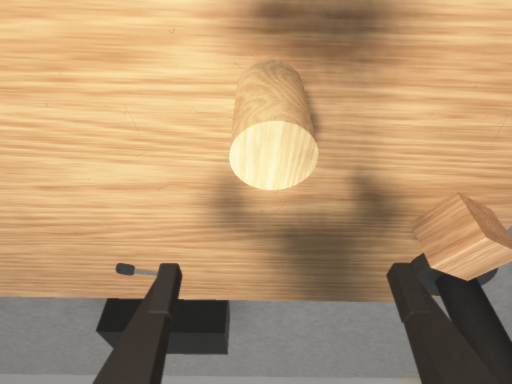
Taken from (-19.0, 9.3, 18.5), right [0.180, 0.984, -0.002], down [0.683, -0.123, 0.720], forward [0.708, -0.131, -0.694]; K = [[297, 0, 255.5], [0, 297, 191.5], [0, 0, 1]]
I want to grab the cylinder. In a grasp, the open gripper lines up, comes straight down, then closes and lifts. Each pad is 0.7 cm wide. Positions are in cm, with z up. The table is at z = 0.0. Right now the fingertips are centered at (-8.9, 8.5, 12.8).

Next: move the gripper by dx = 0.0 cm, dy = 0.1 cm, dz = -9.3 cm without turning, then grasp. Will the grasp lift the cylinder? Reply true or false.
true

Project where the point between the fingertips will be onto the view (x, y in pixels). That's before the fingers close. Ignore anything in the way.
(275, 127)

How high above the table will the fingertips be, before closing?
3.5 cm

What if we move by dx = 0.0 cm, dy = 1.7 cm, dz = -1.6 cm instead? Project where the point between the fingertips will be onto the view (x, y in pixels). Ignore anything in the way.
(324, 229)

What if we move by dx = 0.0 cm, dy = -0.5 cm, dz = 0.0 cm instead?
(271, 270)

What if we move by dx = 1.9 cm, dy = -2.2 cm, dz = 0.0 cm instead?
(238, 296)

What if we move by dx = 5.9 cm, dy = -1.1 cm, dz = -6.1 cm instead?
(272, 232)
